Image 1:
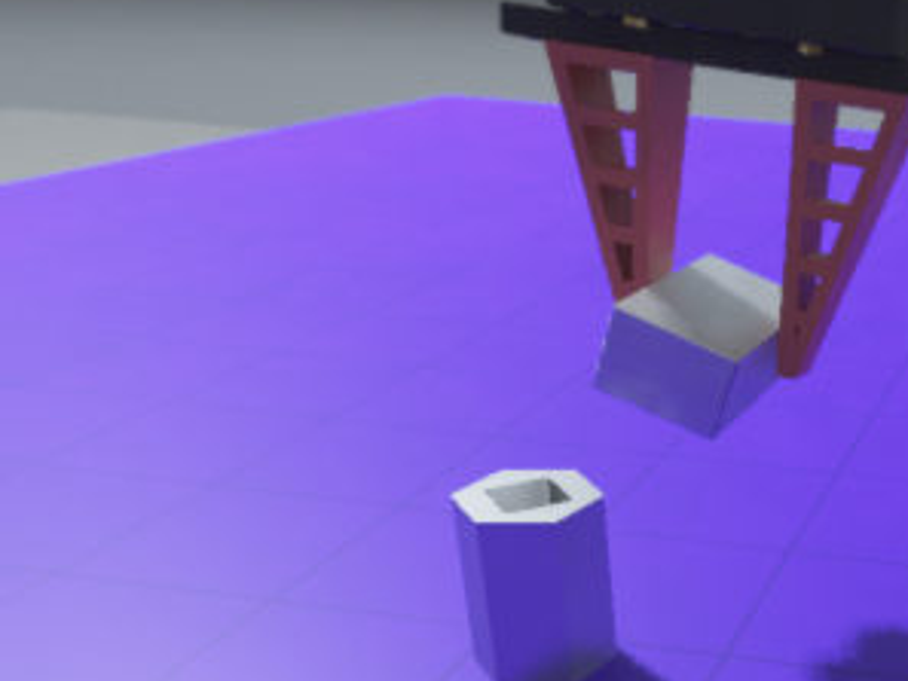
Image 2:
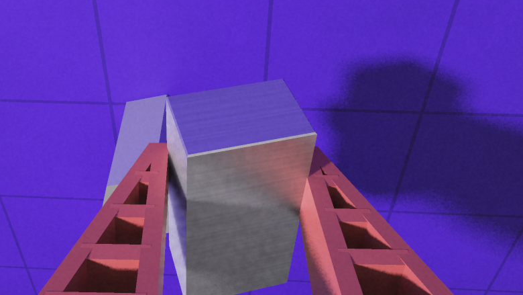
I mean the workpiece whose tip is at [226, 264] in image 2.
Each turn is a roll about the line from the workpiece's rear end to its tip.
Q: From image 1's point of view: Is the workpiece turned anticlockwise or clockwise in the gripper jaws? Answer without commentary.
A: Clockwise
